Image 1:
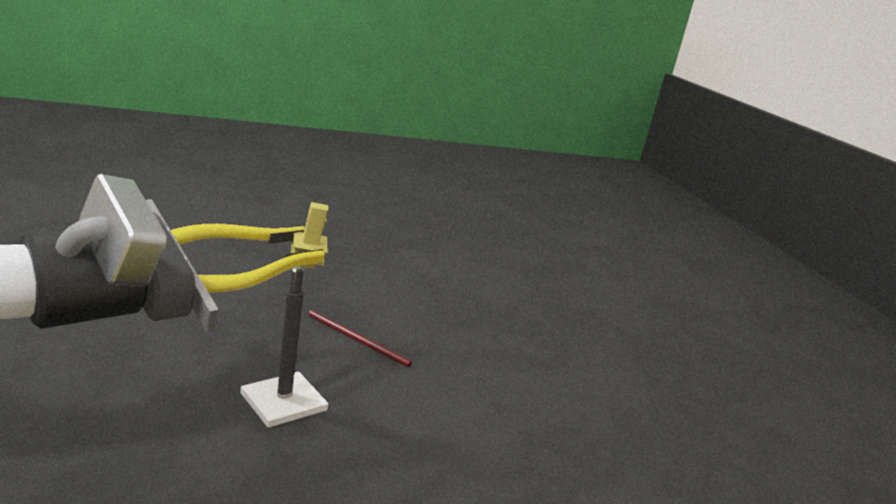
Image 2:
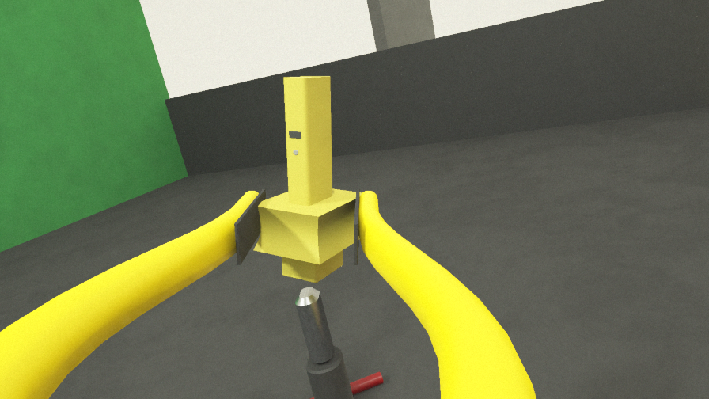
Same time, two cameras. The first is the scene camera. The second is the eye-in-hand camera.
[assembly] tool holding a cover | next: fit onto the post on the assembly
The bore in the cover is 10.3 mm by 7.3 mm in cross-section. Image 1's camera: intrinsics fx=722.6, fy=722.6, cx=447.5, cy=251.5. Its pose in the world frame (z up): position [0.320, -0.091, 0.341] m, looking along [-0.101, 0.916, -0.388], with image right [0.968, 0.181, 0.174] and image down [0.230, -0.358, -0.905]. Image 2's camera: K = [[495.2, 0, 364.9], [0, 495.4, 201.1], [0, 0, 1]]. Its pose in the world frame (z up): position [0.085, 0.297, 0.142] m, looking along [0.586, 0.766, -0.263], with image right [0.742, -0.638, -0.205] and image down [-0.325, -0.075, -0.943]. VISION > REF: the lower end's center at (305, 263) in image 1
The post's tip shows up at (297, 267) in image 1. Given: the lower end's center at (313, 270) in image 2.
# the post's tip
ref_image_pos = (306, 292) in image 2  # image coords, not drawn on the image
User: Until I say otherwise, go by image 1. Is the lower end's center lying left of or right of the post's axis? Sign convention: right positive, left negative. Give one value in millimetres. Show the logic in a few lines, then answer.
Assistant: Lower end at (305, 263), post at (297, 267)
Gap along the axis ≈ 4.3 mm
Pushed straight on, it lands at (304, 268)
Its miss has a component of 7.0 px right
Scale that way ≈ 1.27 px/mm
Offset = 7.0 / 1.27 = 5.5 mm
Answer: 5.5
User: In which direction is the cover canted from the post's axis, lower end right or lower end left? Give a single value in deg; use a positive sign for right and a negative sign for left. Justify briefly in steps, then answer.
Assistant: Lower end at (305, 263)
50 mm back along its center line: (318, 211)
If it were straight, that would be at (311, 205)
The difference has a component of 7.0 px right
At about 1.32 px/mm, that's 7.0 / 1.32 = 5.3 mm
Its rear end leans asin(5.3 / 50) = 6° that way, so its lower end points left
Answer: -6
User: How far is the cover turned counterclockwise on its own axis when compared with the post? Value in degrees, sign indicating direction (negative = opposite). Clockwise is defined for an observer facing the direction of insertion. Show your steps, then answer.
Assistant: Across its lower end, its midline runs from (296, 262) to (314, 265)
Matched to the post, that would run from (297, 264) to (313, 262)
So it's rolled about 28° clockwise
Answer: -28
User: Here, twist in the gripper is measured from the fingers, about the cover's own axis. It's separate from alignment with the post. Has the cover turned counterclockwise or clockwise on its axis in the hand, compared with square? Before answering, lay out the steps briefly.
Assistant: Across its lower end, its midline runs from (296, 262) to (314, 265)
Square in the fingers, that would run from (297, 264) to (313, 262)
So it's rolled about 28° clockwise
Answer: Clockwise
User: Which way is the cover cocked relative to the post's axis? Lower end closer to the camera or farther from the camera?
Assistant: Farther
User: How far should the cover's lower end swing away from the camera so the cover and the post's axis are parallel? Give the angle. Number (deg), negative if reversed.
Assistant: -10
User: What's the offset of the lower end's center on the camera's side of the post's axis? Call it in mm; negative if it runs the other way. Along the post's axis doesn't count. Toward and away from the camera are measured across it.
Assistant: -0.2
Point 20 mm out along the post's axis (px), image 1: (300, 245)
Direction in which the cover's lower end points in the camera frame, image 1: [-0.30, 0.80, 0.52]
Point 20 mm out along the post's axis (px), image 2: (289, 227)
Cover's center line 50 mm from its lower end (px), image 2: (308, 96)
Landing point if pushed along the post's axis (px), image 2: (316, 283)
